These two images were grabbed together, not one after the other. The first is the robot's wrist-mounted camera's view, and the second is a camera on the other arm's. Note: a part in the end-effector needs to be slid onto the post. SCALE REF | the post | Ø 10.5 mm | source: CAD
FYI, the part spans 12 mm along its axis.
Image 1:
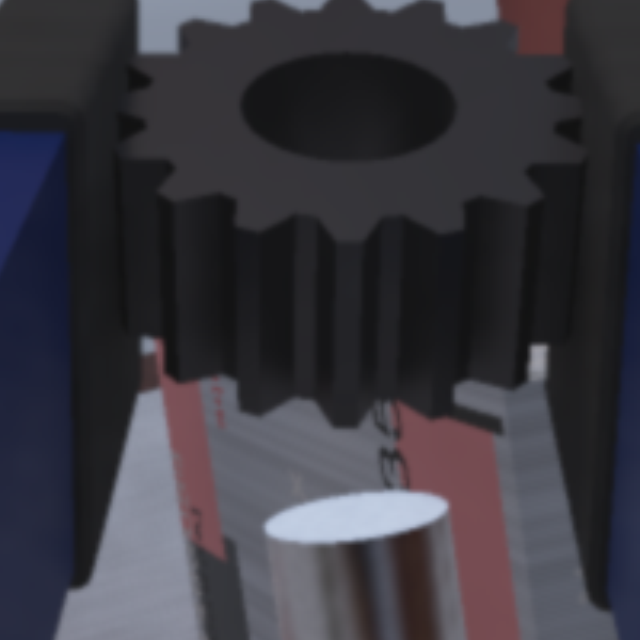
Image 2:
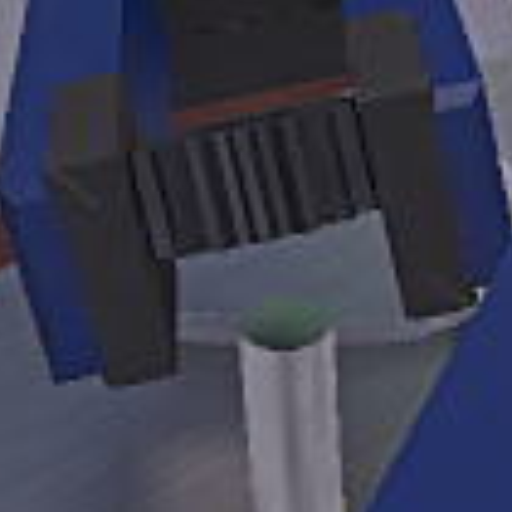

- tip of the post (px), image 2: (285, 323)
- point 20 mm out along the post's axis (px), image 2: (274, 172)
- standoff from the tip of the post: 13.4 mm
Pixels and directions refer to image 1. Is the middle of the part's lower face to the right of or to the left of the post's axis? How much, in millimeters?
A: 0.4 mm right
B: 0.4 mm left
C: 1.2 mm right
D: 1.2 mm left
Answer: C
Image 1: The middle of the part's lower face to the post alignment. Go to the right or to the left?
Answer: left
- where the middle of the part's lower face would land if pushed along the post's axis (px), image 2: (275, 328)
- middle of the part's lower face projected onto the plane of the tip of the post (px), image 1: (376, 510)
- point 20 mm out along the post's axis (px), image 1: (306, 171)
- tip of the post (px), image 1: (355, 516)
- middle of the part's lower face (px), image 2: (267, 228)
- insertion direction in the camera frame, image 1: [0.15, 0.98, 0.10]
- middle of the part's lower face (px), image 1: (344, 282)
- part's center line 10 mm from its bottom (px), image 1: (347, 132)
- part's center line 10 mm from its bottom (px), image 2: (245, 138)
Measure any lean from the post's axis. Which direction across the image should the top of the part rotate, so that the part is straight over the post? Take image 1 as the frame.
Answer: Left
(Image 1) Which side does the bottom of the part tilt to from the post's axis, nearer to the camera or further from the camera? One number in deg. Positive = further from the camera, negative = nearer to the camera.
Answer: 28
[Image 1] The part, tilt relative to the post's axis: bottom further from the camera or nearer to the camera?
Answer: further
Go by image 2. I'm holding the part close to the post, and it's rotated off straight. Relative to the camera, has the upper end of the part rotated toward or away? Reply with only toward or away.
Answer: away
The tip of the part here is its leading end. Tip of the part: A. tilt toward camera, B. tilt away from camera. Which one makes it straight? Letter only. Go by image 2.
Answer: B
